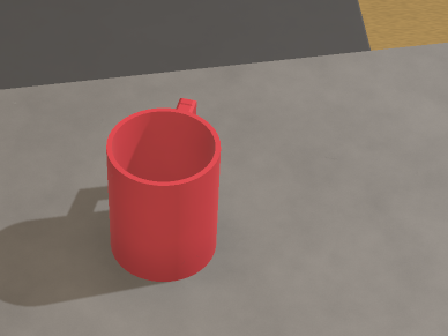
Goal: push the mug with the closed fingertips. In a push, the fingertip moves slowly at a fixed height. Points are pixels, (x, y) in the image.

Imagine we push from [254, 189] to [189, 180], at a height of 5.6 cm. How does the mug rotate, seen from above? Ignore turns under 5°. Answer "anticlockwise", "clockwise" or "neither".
neither
